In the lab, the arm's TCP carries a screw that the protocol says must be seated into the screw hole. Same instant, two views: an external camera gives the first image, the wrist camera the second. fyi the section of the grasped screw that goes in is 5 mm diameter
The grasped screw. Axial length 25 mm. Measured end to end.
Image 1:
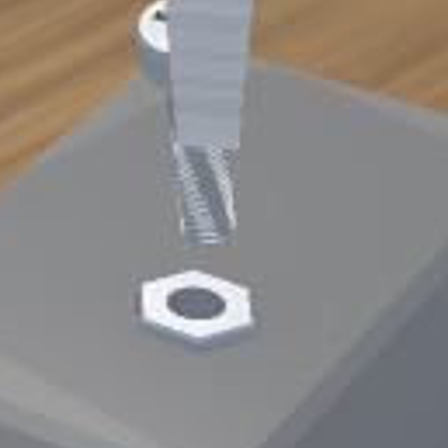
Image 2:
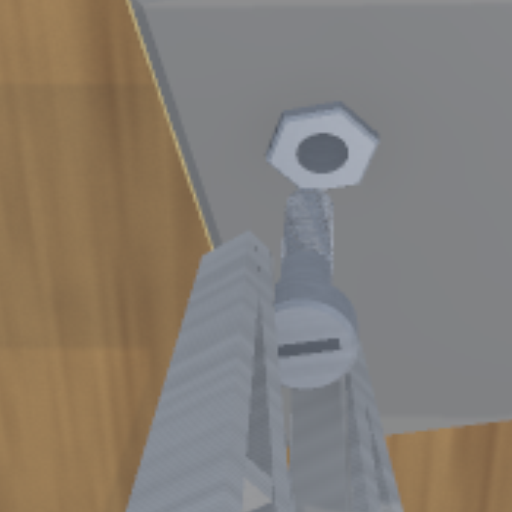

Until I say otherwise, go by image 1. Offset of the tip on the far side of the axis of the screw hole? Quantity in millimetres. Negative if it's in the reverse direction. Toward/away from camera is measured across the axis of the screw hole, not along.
-1.1

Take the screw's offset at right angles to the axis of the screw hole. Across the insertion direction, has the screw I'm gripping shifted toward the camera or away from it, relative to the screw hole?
It has shifted toward the camera.

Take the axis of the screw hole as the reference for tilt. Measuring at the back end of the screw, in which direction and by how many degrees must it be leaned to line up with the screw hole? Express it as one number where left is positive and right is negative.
-5°

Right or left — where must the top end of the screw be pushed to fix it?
It must be pushed to the right.

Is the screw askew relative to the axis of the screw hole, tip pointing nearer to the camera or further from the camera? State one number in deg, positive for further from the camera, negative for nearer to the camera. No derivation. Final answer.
11

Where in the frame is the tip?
(208, 229)

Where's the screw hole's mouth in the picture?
(196, 303)

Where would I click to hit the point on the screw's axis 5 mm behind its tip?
(204, 190)

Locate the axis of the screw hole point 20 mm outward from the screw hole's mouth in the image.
(198, 123)

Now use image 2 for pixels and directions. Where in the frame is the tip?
(309, 207)

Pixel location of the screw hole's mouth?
(322, 153)

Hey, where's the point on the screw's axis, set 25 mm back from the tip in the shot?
(302, 346)

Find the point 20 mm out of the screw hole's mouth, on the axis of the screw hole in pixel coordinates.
(328, 282)

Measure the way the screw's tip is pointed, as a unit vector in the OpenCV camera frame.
[0.15, -0.40, 0.90]

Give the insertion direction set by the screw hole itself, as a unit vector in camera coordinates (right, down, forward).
[0.08, -0.58, 0.81]

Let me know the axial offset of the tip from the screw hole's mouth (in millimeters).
9.2 mm

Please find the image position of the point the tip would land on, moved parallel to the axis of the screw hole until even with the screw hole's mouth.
(307, 152)

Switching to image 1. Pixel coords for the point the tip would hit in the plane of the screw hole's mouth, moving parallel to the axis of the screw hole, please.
(207, 310)
